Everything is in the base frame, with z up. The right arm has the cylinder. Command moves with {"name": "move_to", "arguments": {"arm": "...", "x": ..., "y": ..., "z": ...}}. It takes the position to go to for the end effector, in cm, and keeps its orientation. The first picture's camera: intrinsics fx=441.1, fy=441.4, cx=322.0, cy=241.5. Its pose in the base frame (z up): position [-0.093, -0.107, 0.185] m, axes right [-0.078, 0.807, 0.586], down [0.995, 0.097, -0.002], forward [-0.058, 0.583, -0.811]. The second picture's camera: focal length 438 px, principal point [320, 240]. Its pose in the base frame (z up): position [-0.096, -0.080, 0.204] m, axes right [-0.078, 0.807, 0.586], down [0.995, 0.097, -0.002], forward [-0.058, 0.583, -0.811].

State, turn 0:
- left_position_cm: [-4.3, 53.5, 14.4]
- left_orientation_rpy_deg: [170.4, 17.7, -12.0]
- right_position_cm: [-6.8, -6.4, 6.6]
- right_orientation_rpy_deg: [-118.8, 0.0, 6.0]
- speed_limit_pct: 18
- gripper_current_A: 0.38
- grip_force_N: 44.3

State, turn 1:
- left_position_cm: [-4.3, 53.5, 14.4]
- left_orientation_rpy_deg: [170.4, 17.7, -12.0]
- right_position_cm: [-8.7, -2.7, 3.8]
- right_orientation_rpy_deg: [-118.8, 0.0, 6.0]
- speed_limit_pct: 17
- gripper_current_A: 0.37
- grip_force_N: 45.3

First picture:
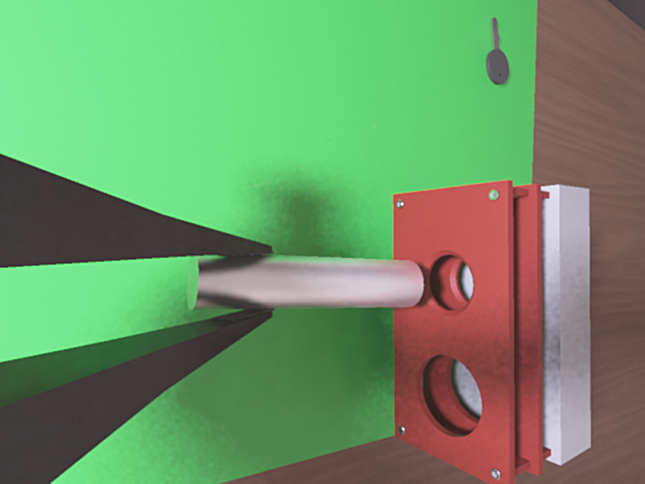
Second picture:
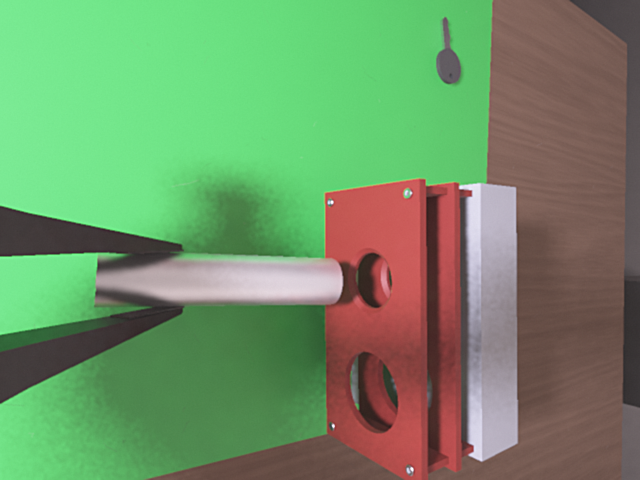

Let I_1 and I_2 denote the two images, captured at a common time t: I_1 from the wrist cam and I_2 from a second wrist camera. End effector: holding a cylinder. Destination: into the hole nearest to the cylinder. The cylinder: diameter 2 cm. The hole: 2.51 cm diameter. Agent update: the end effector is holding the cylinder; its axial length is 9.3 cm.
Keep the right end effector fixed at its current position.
{"name": "move_to", "arguments": {"arm": "right", "x": -8.7, "y": -2.7, "z": 3.8}}
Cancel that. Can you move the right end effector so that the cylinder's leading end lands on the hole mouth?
{"name": "move_to", "arguments": {"arm": "right", "x": -8.9, "y": -1.3, "z": 4.7}}
